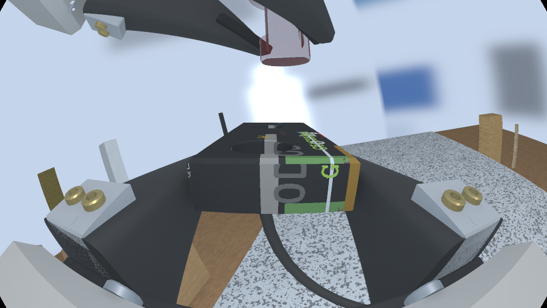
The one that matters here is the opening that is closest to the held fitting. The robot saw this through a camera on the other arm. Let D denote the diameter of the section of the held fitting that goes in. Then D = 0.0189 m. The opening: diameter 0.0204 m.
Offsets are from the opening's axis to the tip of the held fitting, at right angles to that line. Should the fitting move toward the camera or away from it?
toward
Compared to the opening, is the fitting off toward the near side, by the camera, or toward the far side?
Toward the far side, 10.9 mm.
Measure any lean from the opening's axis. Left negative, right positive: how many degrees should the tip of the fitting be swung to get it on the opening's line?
-3°
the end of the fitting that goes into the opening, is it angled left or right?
right
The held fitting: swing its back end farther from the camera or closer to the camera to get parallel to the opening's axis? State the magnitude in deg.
1° closer
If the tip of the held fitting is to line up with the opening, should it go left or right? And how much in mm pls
8.3 mm left
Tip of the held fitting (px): (285, 61)
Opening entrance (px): (262, 145)
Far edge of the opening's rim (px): (263, 140)
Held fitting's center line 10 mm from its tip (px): (284, 37)
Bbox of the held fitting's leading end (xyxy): [261, 55, 309, 66]
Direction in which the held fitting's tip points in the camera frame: [0.05, 0.97, 0.24]
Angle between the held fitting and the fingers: 64°
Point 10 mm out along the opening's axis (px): (261, 115)
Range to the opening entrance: 6.4 cm
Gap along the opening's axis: 30.1 mm
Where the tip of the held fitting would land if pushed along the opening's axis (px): (285, 139)
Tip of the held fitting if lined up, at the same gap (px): (261, 54)
